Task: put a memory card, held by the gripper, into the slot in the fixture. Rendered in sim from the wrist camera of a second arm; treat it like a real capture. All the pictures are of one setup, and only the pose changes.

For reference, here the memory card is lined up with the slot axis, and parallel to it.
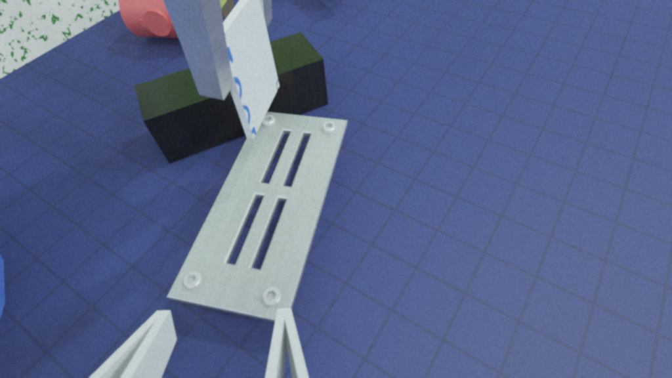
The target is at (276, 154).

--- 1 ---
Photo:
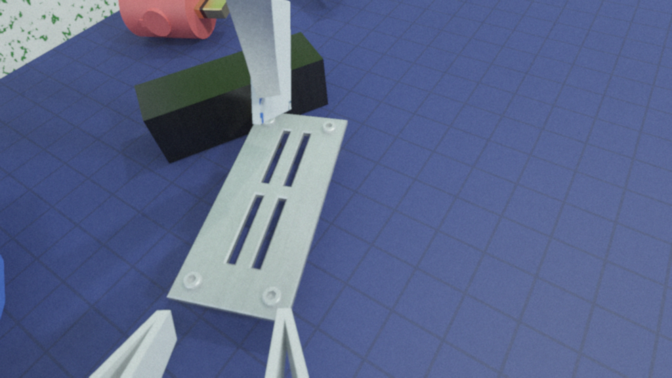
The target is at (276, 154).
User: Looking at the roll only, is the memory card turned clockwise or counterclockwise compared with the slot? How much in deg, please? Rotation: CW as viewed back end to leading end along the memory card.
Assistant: 0.7 degrees clockwise

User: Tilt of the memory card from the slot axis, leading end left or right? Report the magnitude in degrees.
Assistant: 13.2 degrees left

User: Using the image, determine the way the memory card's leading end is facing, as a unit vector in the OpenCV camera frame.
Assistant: [-0.03, 0.93, 0.37]

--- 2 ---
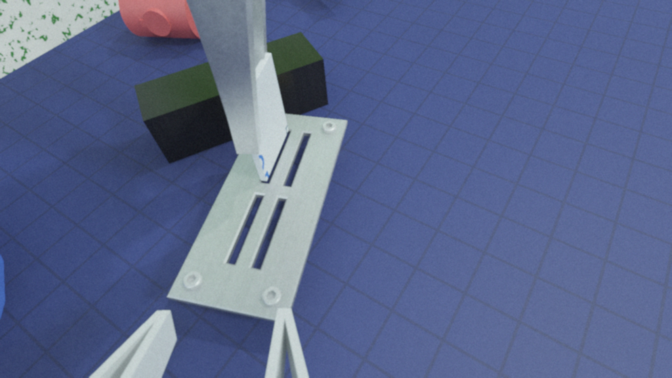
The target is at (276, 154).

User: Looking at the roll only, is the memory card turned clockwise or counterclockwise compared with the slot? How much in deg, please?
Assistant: 0.0 degrees

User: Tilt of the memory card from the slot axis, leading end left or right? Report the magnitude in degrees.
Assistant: 0.0 degrees

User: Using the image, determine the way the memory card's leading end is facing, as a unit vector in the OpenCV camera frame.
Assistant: [0.07, 0.61, 0.79]

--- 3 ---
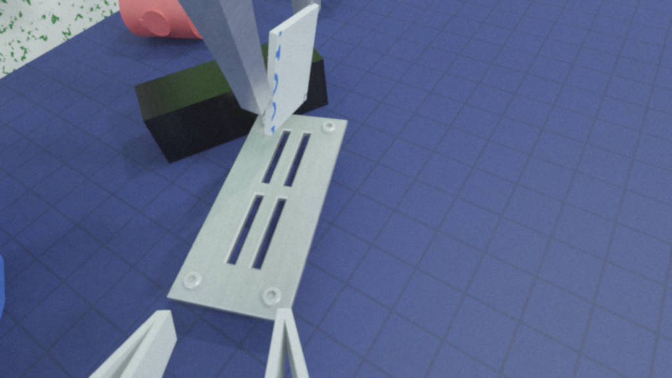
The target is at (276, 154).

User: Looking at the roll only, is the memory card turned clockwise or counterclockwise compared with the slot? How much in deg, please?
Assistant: 10.8 degrees clockwise

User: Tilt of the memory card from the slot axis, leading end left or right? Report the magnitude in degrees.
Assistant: 14.8 degrees left

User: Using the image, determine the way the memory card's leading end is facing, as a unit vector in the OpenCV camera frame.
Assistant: [-0.17, 0.69, 0.71]

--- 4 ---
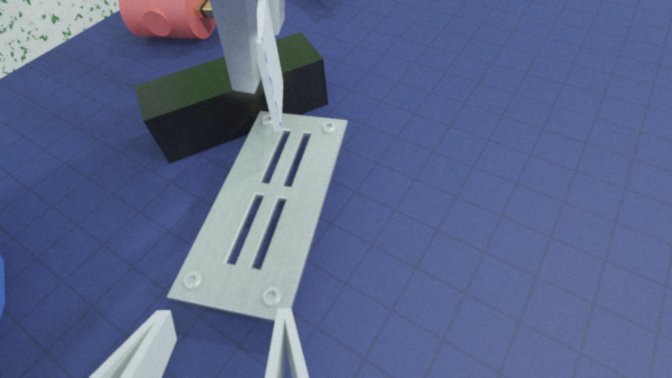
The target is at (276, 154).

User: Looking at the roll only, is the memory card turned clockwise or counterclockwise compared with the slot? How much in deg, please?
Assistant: 15.9 degrees counterclockwise

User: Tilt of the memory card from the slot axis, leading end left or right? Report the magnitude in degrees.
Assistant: 1.0 degrees left

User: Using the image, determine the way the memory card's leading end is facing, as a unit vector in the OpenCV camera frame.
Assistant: [0.04, 0.58, 0.81]

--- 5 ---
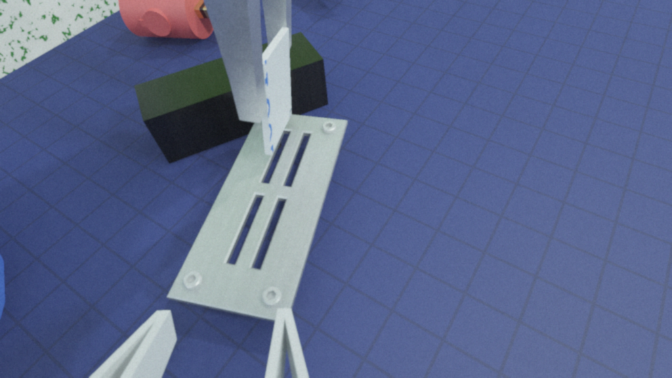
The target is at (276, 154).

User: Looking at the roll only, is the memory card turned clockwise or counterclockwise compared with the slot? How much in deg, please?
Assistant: 2.0 degrees counterclockwise

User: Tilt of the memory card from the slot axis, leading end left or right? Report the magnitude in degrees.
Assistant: 8.6 degrees left

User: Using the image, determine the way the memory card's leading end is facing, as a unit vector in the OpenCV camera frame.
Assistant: [-0.05, 0.71, 0.70]

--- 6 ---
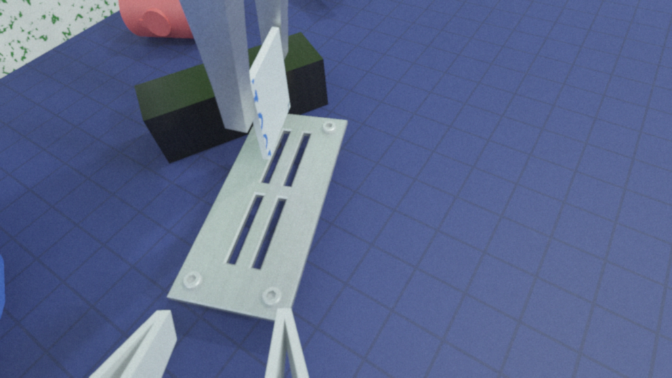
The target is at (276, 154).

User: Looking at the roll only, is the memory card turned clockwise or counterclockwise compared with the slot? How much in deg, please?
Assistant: 0.0 degrees

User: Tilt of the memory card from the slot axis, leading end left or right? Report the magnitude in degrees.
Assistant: 2.2 degrees left

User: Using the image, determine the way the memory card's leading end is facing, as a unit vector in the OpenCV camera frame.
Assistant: [0.01, 0.54, 0.84]

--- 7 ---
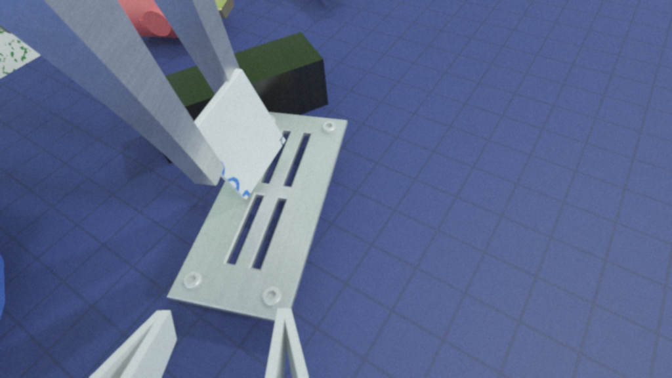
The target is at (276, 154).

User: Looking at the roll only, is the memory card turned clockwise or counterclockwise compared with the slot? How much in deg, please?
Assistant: 17.0 degrees clockwise

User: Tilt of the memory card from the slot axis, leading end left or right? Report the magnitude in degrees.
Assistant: 12.8 degrees right

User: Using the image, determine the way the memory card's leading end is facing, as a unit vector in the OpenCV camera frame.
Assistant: [0.27, 0.50, 0.82]
